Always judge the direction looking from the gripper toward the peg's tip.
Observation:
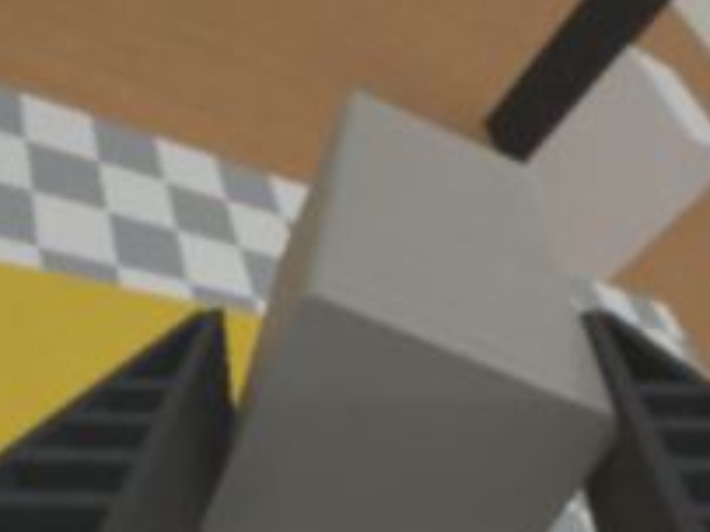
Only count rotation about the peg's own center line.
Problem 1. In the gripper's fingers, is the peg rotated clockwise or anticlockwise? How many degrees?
24° clockwise
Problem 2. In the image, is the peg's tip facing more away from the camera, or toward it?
away
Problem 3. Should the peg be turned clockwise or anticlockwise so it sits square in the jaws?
anticlockwise
